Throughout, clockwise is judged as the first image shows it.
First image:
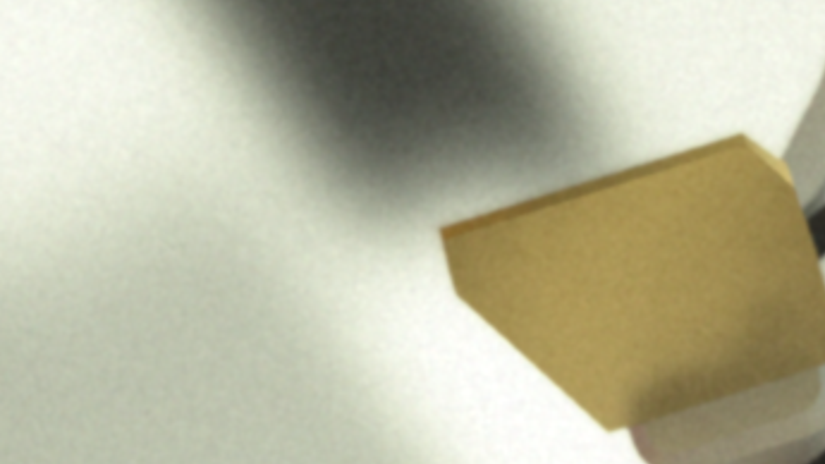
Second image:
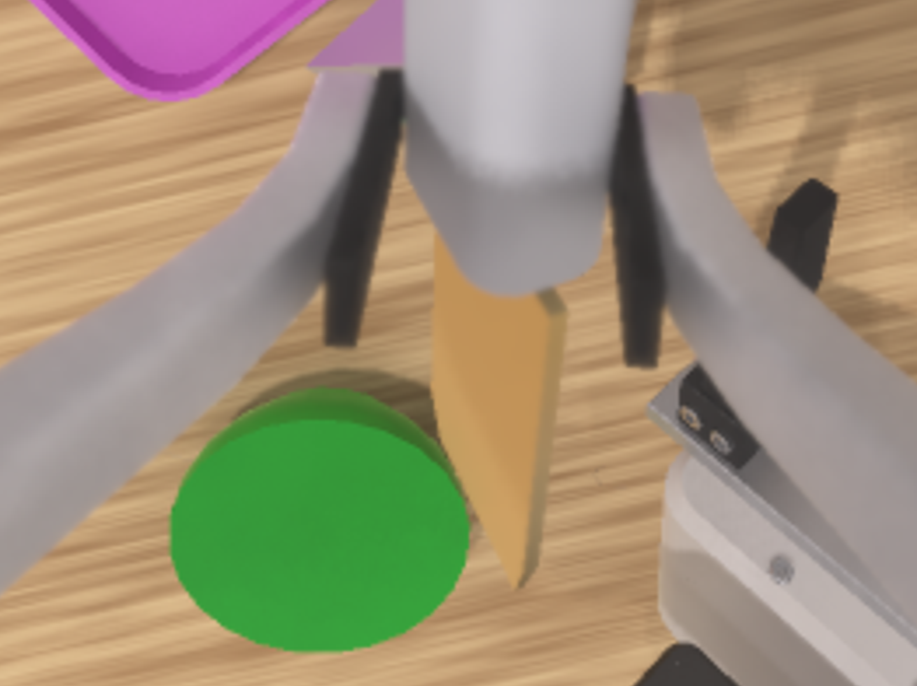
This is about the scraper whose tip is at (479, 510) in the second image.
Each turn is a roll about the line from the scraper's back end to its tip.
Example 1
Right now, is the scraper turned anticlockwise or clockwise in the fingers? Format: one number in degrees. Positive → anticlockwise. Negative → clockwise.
-27.8
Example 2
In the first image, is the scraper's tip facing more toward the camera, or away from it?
Toward
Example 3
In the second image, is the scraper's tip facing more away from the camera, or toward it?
Away
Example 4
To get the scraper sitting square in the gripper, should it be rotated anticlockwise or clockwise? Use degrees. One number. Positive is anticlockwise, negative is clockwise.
27.8
